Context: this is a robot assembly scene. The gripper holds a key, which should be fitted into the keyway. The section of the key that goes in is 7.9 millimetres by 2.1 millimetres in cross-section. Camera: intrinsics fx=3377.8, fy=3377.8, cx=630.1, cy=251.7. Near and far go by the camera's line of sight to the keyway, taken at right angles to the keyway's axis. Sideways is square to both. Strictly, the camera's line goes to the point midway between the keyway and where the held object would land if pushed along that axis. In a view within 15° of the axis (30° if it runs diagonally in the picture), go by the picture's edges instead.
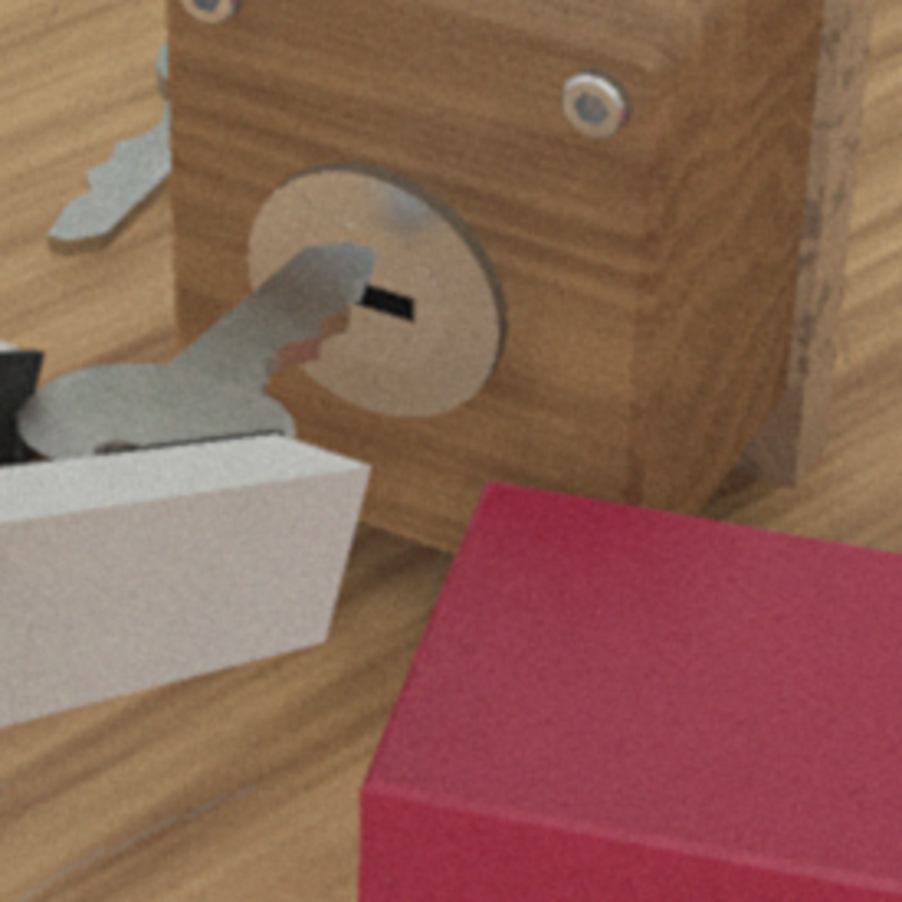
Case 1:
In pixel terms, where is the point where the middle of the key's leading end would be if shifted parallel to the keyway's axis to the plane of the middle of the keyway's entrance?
(380, 238)

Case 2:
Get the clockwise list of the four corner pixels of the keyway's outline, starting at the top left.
(327, 270), (415, 298), (415, 323), (327, 295)

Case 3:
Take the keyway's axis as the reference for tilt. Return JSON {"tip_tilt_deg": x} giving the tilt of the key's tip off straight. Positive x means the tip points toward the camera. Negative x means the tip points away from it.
{"tip_tilt_deg": -14}

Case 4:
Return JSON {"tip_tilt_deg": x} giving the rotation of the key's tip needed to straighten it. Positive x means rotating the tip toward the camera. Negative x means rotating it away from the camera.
{"tip_tilt_deg": 14}

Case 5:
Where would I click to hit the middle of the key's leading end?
(362, 257)

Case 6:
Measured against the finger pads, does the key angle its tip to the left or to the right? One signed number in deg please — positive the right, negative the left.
-6

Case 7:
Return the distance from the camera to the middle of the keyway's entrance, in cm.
28.6 cm

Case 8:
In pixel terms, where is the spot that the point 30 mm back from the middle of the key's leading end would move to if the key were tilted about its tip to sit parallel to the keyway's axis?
(172, 452)

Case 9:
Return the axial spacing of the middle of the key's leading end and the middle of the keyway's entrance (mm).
3.2 mm

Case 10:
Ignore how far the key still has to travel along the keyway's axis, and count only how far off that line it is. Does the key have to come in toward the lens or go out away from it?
out

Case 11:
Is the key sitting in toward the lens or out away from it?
in

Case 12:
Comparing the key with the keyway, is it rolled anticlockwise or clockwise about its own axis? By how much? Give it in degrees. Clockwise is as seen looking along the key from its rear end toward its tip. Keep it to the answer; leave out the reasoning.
0 degrees

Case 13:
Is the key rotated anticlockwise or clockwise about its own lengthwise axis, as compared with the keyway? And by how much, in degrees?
0 degrees

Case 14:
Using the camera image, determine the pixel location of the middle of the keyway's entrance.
(371, 296)

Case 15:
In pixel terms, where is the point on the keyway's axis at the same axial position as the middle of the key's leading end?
(353, 316)

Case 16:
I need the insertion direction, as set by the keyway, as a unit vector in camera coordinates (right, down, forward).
[0.42, -0.49, 0.76]

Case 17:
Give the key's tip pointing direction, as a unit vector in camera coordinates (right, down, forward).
[0.30, -0.33, 0.90]
